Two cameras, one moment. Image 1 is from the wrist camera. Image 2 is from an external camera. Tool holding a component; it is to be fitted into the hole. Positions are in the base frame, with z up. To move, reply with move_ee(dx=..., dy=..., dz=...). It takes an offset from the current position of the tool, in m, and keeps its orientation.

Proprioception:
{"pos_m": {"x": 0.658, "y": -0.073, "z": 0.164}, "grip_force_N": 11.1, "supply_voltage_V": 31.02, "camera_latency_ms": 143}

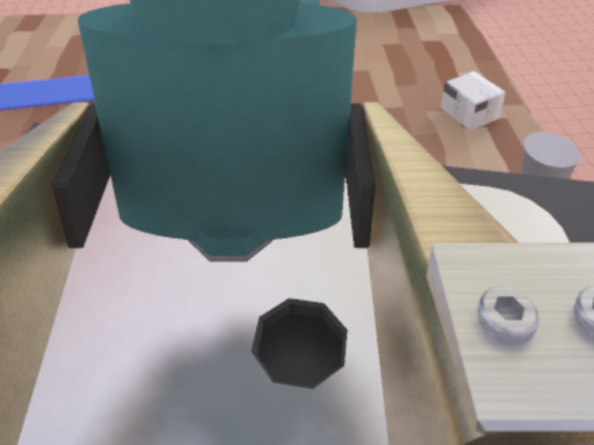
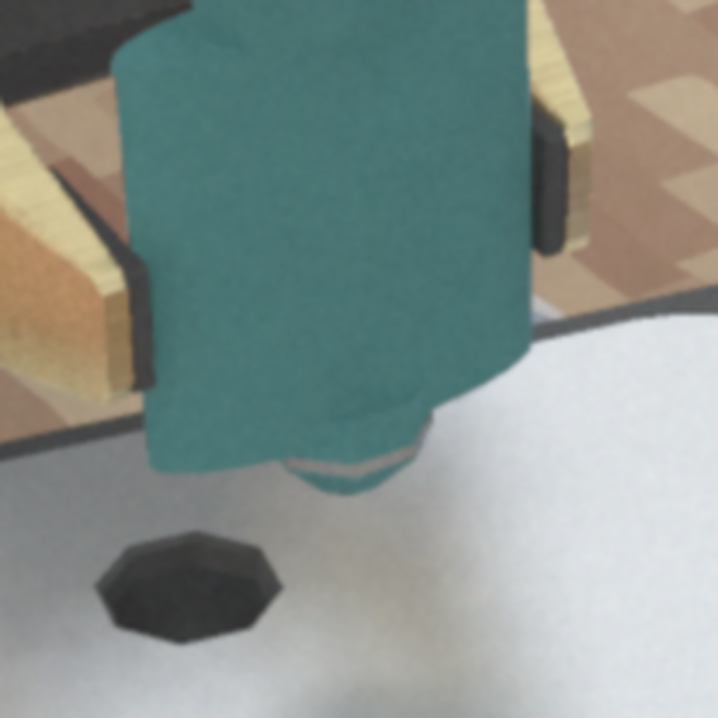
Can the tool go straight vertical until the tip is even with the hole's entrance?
move_ee(dx=0.000, dy=0.000, dz=-0.015)
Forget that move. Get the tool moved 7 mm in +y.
move_ee(dx=0.000, dy=0.007, dz=0.000)
